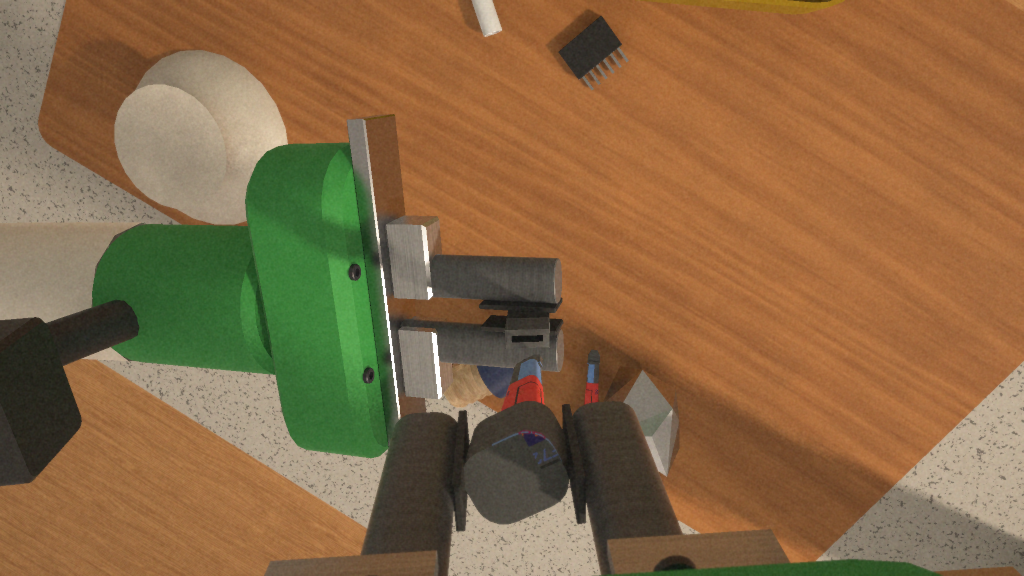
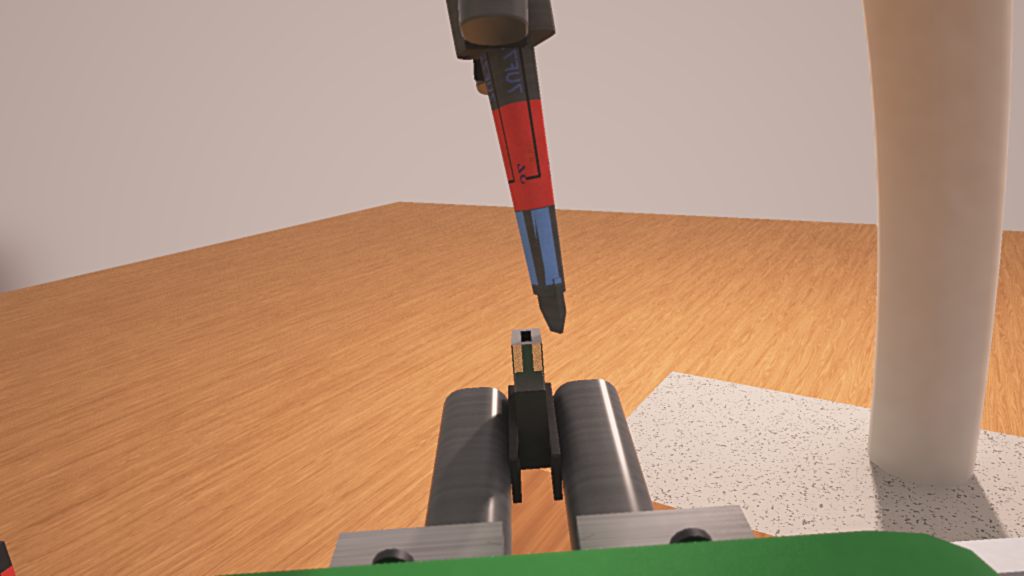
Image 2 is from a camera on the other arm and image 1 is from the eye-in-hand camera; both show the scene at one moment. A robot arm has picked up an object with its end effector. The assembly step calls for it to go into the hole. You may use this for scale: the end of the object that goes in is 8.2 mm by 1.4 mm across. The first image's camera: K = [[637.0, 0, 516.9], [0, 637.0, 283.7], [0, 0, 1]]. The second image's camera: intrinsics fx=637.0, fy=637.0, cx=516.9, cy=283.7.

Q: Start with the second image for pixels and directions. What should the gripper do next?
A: Swing the object's tail end 6.3 degrees to the right, pivoting on its tip. Roll it 25.2 degrees clockwise, as seen from its tail end. Shift the object 5.9 mm to the left. Then guide it straight in.

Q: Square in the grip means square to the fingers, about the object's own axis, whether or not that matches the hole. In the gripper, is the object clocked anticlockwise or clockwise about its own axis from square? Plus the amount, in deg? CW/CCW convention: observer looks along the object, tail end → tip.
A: 24.6 degrees anticlockwise
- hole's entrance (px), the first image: [527, 338]
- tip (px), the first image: [528, 358]
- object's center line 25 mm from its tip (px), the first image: [525, 391]
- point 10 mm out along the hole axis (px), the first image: [526, 353]
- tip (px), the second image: [556, 332]
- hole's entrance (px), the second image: [526, 336]
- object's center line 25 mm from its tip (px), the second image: [533, 201]
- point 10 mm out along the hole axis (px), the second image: [522, 284]
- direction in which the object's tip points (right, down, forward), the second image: [0.18, 0.97, 0.16]
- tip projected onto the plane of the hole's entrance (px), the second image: [556, 333]
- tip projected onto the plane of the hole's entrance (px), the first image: [528, 357]

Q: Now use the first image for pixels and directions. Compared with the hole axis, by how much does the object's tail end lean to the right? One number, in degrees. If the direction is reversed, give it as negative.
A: -0.9
